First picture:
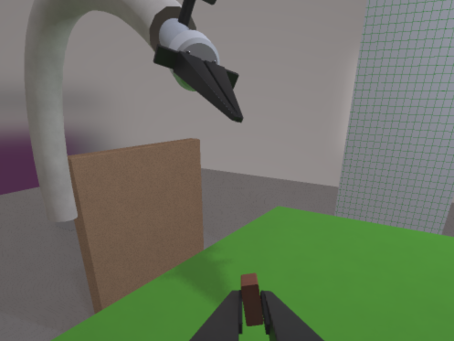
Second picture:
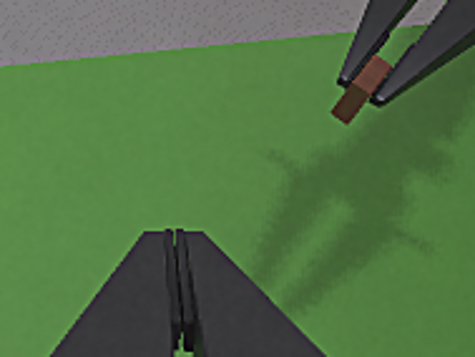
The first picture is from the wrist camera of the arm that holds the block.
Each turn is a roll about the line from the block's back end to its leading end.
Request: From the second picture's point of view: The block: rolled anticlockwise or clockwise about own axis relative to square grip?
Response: Clockwise
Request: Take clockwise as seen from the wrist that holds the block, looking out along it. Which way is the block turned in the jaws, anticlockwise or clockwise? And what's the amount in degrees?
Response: 9 degrees anticlockwise
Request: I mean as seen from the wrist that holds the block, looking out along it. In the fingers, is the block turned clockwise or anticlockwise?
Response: Anticlockwise
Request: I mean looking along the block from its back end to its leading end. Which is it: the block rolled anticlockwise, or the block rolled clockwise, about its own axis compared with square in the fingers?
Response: Anticlockwise
